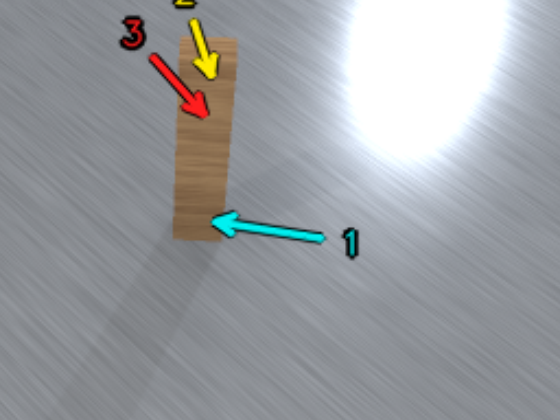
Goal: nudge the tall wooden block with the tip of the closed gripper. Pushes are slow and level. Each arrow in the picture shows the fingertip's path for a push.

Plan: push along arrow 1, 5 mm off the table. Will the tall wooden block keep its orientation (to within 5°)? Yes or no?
Yes
